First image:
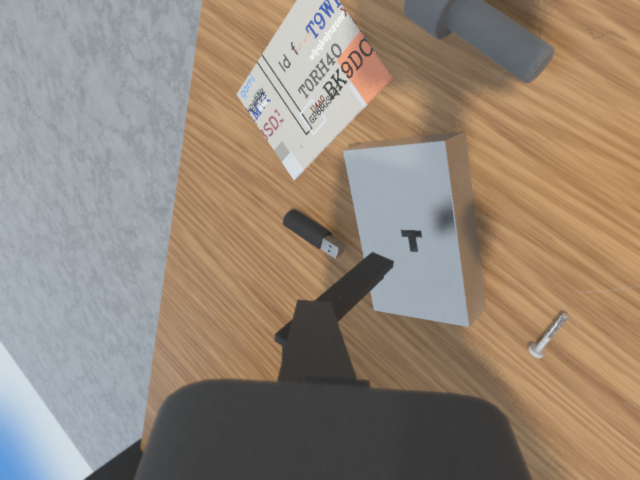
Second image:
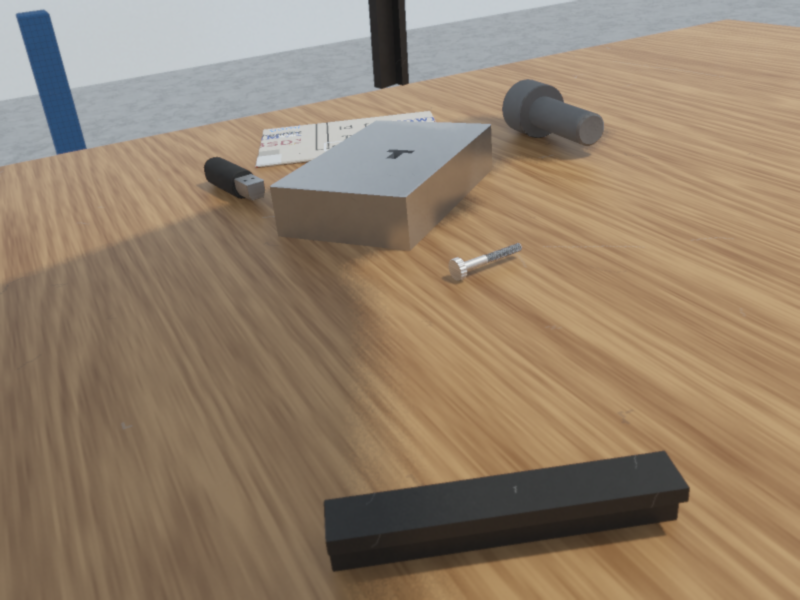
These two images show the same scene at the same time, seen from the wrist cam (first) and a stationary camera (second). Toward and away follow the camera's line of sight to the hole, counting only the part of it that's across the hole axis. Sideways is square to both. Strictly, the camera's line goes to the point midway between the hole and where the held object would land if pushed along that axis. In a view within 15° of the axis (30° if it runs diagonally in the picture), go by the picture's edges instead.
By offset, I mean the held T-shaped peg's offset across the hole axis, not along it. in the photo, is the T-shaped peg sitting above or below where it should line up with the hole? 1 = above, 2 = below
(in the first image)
2

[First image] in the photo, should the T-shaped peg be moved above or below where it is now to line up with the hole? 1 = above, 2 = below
1

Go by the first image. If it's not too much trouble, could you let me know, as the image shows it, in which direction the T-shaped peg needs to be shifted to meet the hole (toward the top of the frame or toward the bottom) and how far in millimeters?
Toward the top of the frame, 1 mm

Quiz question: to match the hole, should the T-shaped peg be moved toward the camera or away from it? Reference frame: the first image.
Toward it

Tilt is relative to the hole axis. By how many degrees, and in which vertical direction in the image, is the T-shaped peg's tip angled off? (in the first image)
4.5° up

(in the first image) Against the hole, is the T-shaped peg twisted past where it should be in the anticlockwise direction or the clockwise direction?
clockwise
